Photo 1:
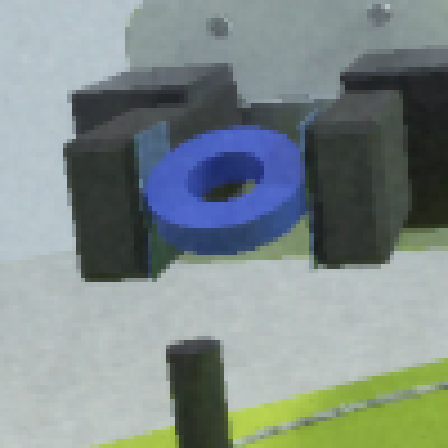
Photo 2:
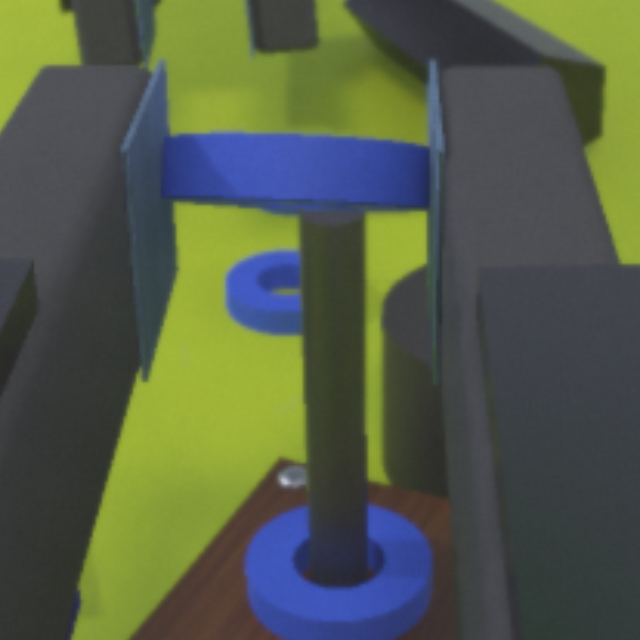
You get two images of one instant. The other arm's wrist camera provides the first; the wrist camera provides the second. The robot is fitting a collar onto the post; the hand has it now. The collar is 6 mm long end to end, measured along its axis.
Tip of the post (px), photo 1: [193, 346]
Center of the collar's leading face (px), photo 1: [233, 205]
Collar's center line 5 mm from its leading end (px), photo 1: [226, 180]
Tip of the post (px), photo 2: [331, 209]
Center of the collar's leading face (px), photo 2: [295, 206]
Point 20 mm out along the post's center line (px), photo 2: [329, 47]
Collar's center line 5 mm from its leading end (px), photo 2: [296, 152]
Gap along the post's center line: 14.8 mm
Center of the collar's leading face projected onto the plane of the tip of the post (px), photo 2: [299, 342]
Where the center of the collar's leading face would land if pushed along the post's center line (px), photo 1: [243, 297]
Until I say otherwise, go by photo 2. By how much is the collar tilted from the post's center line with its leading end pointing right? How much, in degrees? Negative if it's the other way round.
-3.2
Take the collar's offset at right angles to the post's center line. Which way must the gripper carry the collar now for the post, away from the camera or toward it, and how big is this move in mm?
Away from the camera, 28.4 mm.
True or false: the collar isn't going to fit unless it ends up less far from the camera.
False
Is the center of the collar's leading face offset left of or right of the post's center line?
Left
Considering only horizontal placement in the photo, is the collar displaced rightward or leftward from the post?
It's displaced leftward.
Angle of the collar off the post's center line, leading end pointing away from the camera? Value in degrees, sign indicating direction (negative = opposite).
-28.5
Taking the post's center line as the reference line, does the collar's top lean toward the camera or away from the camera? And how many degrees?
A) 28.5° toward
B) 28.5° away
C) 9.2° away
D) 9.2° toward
B
